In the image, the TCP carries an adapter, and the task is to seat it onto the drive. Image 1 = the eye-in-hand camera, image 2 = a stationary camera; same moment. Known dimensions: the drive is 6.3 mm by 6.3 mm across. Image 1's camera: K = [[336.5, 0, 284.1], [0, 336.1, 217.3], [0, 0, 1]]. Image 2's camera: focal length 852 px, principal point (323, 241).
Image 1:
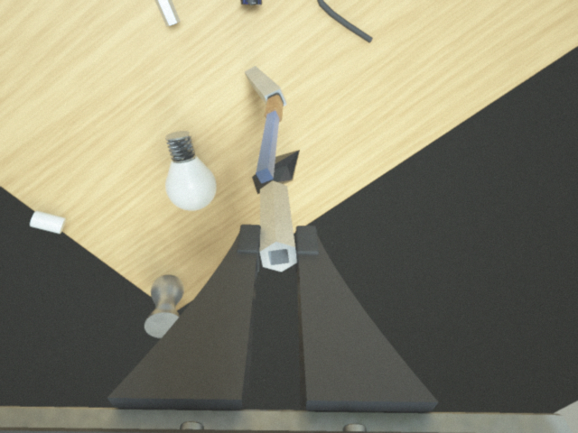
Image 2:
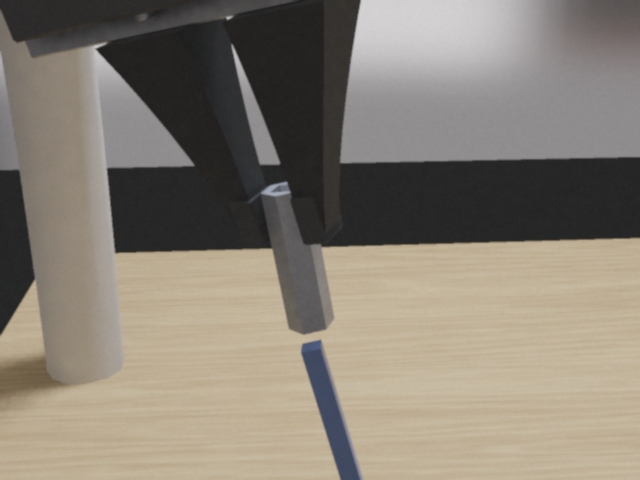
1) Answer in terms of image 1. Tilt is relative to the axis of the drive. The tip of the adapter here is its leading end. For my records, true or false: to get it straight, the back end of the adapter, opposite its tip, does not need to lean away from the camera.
False
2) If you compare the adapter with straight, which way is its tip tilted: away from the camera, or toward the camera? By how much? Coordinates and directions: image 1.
Away from the camera, 3 degrees
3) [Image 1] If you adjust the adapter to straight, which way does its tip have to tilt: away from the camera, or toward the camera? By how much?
Toward the camera, 3 degrees
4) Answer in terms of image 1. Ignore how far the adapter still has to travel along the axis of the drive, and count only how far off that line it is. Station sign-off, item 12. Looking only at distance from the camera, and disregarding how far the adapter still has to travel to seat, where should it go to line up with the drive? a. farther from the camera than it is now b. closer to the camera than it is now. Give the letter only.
b
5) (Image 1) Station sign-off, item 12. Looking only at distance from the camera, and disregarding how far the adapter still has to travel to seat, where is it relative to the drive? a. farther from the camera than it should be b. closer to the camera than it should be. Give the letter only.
a
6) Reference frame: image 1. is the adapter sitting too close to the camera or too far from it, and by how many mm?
too far from the camera, 3.1 mm
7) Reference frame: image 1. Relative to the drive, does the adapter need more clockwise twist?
No.
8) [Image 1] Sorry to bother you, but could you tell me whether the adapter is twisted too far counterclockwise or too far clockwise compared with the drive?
Clockwise
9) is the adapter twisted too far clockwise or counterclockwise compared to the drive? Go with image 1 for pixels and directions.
clockwise
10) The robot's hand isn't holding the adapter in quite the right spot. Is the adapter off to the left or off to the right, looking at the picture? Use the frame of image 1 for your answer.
It's off to the right.
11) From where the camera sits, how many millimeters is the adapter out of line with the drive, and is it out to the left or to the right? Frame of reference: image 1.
5.7 mm, to the right
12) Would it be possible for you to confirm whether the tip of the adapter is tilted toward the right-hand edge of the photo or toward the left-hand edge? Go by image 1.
It is tilted toward the left-hand edge.
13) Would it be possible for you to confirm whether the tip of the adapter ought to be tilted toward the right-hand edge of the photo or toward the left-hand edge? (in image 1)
It ought to be tilted toward the right-hand edge.
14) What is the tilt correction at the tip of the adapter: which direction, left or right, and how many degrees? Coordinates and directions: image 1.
Right, 4°
